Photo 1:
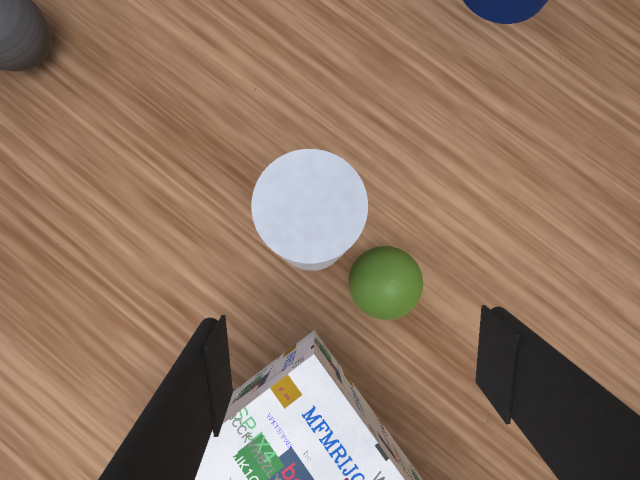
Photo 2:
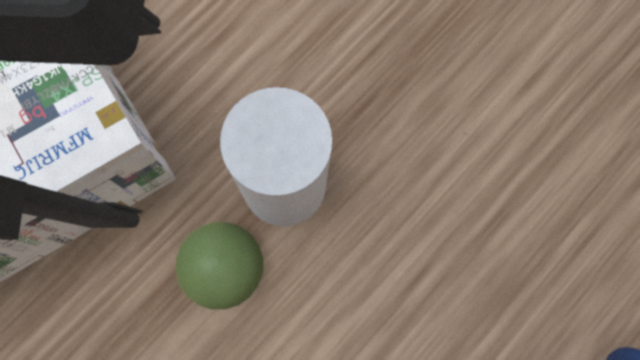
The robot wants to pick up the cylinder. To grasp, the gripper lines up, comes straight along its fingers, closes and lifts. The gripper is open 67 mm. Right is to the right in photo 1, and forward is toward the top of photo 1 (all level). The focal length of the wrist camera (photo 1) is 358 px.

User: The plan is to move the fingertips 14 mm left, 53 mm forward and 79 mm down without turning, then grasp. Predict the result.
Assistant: It's held firmly, and lifts cleanly.
